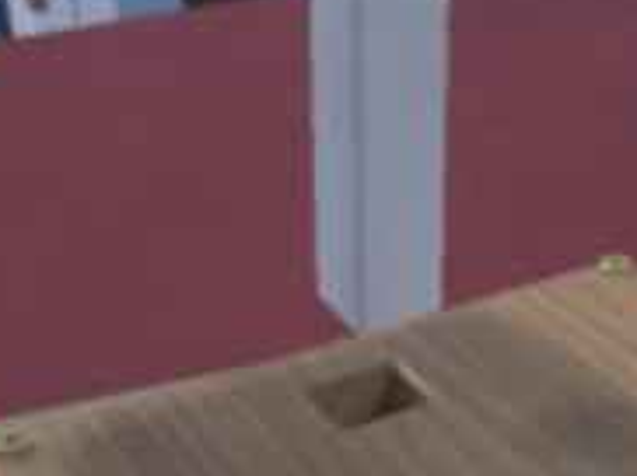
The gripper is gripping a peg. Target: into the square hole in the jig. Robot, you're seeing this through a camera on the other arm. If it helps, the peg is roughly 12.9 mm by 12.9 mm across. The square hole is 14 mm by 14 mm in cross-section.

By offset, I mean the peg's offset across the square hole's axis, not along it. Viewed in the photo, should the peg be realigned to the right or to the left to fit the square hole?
Left
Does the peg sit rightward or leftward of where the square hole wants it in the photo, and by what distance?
Rightward, 3 mm
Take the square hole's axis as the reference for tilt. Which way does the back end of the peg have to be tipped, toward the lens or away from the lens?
Away from the lens
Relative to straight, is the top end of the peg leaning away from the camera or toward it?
It leans 9.2 degrees toward the camera.
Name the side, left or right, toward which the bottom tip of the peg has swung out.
left
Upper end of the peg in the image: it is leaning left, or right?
right
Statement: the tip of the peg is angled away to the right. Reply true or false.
false
